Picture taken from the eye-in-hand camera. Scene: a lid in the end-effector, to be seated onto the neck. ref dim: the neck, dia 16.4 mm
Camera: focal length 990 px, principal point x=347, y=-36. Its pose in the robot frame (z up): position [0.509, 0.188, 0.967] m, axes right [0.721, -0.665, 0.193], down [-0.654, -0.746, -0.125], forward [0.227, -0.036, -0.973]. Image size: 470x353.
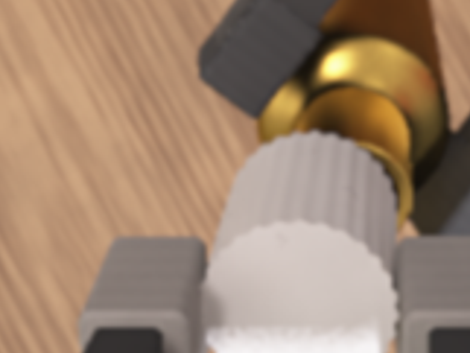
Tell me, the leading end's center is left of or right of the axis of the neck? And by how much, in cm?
Left, 0.5 cm
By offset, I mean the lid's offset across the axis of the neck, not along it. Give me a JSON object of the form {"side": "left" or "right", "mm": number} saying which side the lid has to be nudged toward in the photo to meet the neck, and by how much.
{"side": "right", "mm": 5}
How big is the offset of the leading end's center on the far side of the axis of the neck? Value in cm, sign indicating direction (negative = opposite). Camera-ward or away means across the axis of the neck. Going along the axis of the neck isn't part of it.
0.0
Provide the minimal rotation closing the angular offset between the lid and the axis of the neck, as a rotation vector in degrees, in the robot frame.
[1, 0, 0]
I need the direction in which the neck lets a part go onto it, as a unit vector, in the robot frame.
[0.42, 0.15, -0.90]
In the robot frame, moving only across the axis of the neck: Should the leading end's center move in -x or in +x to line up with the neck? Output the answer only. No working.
+x
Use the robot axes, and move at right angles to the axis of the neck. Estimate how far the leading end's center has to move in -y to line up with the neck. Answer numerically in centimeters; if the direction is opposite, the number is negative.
0.3
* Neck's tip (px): x=349, y=199
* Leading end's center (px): x=312, y=208
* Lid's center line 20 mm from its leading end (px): x=299, y=299
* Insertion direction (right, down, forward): [0.03, -0.28, 0.96]
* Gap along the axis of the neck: 0.2 cm
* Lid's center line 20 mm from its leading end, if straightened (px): x=301, y=302
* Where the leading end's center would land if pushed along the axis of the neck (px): x=313, y=199
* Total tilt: 1°
